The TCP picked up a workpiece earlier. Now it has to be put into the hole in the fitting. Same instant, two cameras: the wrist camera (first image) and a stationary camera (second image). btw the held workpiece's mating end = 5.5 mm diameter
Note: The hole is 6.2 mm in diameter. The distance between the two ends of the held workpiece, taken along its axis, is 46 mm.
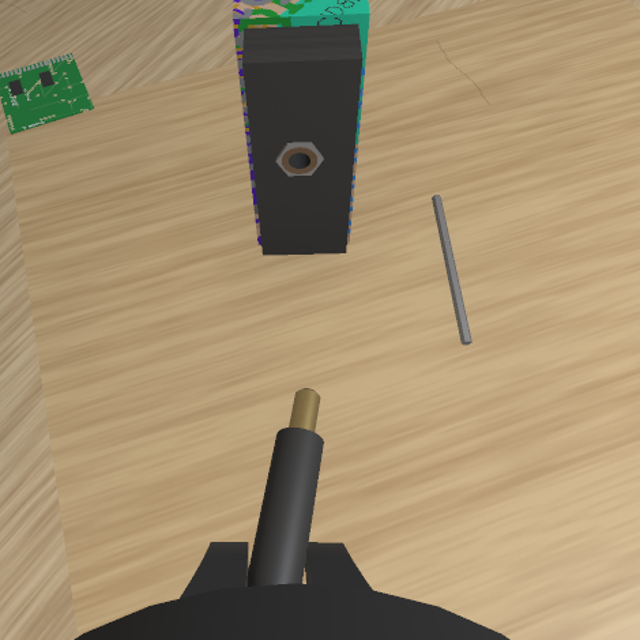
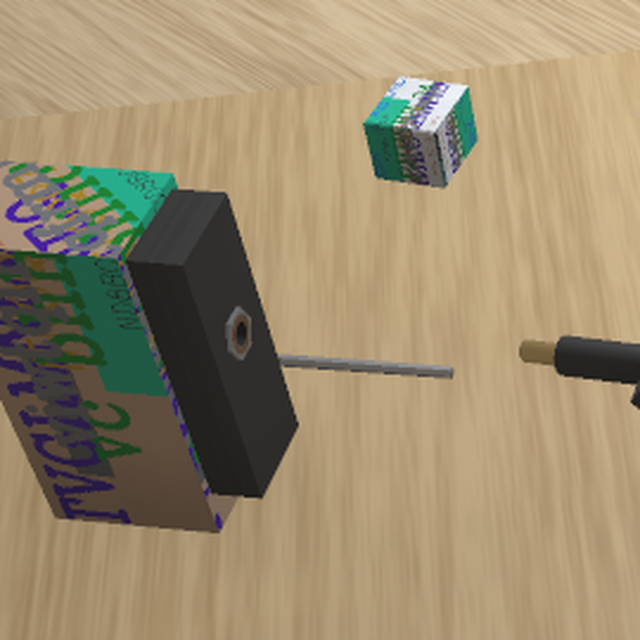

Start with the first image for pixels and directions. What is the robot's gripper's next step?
Tilt the workpiece's back end 10° right and 7° farther from the camera, pivoting on its leading end. Shift the workpiece 0.6 mm left and 1.7 mm farther from the camera. Then guide it straight in.
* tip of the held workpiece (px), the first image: (308, 393)
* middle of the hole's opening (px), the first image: (299, 160)
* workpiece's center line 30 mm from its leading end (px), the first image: (283, 531)
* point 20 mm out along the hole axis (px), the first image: (301, 215)
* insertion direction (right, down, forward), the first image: [0.00, -0.85, 0.53]
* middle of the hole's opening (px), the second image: (241, 334)
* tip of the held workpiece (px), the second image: (522, 350)
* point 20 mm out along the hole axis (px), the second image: (319, 340)
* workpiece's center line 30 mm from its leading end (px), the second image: (635, 364)
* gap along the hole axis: 71.4 mm
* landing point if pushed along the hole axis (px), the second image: (240, 327)
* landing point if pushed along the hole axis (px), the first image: (301, 156)
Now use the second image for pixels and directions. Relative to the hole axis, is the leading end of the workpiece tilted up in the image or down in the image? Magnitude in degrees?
up, 2°
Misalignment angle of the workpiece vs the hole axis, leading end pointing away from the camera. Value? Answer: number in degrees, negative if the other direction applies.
+12
